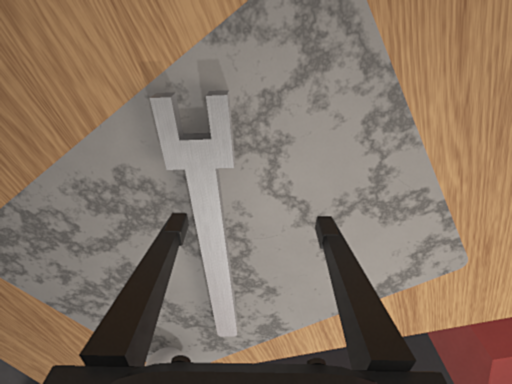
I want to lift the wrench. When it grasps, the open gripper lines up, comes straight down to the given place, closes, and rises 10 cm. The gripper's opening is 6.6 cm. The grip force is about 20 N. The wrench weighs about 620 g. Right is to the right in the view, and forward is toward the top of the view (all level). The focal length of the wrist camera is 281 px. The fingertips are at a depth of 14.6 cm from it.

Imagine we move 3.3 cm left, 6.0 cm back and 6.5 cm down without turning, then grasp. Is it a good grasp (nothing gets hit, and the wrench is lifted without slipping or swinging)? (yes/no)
yes

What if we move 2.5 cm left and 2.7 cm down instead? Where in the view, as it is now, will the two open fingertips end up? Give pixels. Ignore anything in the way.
[156, 191] and [265, 193]

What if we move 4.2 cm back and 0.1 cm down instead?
[197, 274] and [307, 276]

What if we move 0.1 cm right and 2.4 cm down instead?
[197, 194] and [309, 196]

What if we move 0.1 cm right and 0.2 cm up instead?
[188, 222] and [317, 225]
